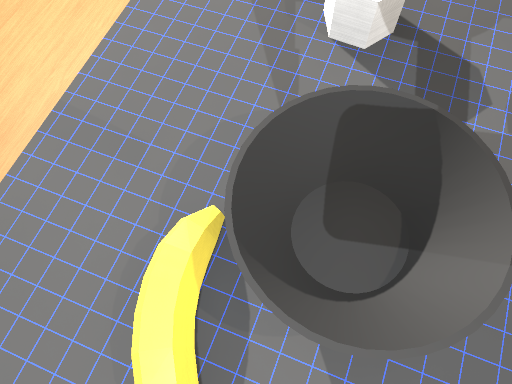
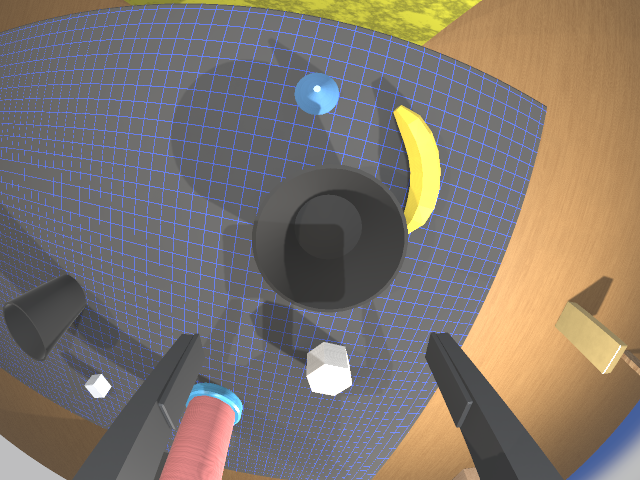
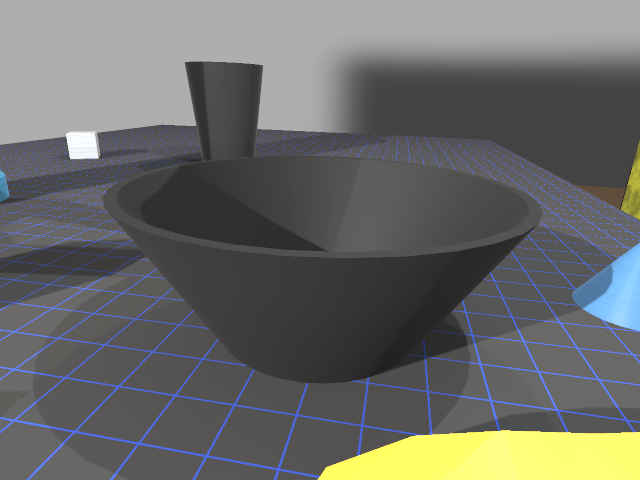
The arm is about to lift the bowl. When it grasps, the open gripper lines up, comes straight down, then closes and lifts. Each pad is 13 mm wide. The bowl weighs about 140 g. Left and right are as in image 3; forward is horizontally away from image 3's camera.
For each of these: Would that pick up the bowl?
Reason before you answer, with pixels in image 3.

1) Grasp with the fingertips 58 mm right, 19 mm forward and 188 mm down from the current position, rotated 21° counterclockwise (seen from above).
Open fingertips: (419, 206) and (567, 266)
Their height above the table: 29 mm
Way in: clear.
Between the pads: nothing. They close 3 mm to the side of it.
Answer: No
